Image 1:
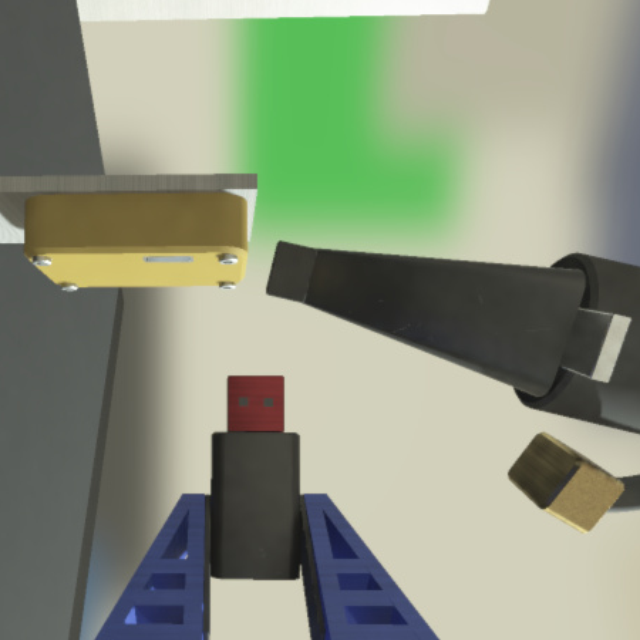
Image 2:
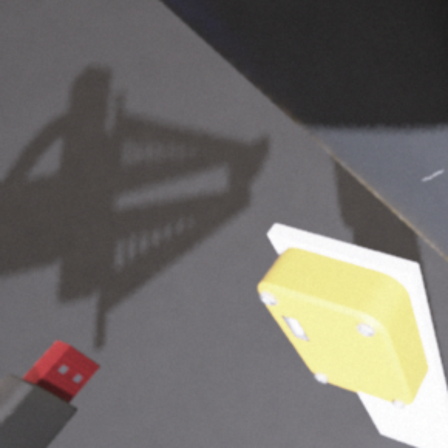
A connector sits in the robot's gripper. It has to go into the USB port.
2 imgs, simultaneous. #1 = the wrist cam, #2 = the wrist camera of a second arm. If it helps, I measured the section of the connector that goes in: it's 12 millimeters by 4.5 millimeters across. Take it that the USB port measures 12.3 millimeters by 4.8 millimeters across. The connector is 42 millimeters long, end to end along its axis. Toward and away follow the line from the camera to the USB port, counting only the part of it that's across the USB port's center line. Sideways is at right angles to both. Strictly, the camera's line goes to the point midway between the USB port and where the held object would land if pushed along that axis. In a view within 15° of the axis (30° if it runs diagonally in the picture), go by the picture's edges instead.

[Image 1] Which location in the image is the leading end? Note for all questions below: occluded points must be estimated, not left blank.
(255,376)

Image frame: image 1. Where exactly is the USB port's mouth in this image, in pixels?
(168,259)

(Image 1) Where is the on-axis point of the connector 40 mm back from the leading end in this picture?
(254,567)

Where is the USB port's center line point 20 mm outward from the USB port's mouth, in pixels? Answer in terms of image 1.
(168,330)

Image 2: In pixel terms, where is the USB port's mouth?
(296,328)

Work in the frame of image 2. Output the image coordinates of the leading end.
(79,353)

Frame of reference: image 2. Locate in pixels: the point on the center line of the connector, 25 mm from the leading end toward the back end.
(5,437)

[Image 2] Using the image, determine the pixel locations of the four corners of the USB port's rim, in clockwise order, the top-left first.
(282,316), (296,320), (308,340), (296,336)

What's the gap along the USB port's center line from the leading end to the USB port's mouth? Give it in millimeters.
36 mm

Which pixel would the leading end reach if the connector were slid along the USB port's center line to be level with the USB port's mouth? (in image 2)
(166,255)

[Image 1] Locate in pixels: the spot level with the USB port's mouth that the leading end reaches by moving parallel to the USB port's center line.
(254,215)

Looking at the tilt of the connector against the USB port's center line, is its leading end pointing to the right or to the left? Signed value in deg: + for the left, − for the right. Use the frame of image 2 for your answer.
0
